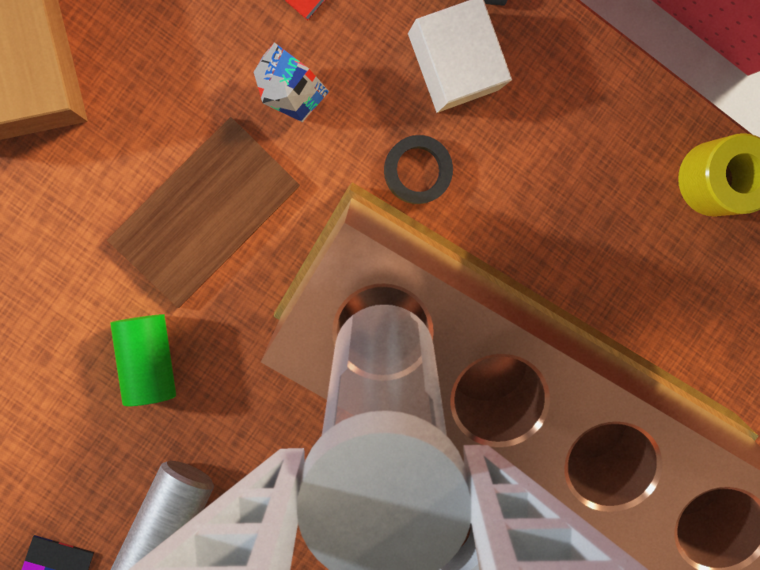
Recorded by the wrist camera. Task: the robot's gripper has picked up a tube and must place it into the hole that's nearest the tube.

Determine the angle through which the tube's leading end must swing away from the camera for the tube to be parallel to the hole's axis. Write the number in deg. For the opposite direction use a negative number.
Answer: +3.8
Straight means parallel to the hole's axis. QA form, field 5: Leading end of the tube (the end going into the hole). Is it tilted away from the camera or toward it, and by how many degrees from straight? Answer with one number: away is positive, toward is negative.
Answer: -3.8°
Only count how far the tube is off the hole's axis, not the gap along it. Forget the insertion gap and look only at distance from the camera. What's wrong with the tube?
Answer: Too close to the camera.
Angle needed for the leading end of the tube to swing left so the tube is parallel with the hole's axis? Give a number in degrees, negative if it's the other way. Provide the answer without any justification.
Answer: -0.2
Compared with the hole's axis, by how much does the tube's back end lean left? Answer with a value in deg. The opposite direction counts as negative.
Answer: -0.2
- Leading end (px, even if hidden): x=384, y=350
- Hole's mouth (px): x=382, y=332
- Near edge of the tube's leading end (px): x=384, y=308
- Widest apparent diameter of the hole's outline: 92 px
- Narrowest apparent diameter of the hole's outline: 88 px
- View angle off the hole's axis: 16.7°
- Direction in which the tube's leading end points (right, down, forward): [0.01, -0.29, 0.96]
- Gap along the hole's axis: 21.0 mm
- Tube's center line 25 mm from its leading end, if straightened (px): x=383, y=380
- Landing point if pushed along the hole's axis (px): x=384, y=329
